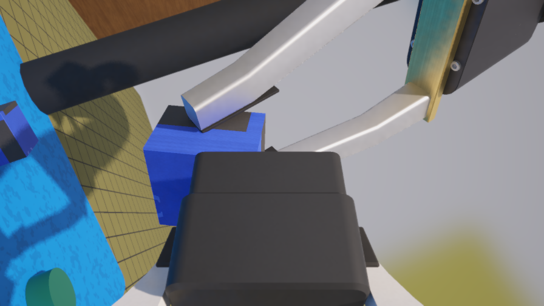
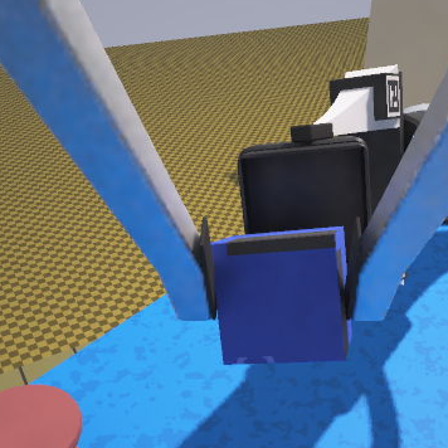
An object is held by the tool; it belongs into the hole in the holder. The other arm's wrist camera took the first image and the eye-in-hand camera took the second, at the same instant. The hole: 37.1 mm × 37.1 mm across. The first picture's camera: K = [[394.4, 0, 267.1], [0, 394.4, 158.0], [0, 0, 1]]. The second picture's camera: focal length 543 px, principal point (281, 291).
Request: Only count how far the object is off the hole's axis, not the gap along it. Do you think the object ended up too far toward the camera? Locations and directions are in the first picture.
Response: No
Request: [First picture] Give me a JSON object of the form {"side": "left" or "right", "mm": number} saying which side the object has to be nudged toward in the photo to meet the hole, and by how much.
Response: {"side": "right", "mm": 20.2}
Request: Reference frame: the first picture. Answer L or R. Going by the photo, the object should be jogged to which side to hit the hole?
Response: R
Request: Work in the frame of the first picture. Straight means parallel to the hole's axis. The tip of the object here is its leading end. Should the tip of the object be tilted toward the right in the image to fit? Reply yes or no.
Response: yes
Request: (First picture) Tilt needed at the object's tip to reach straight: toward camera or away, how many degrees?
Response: Away, 7.4°
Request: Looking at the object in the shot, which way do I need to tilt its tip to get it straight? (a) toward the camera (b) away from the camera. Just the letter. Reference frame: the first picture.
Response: b
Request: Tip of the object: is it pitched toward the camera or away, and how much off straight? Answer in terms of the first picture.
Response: Toward, 7.4°
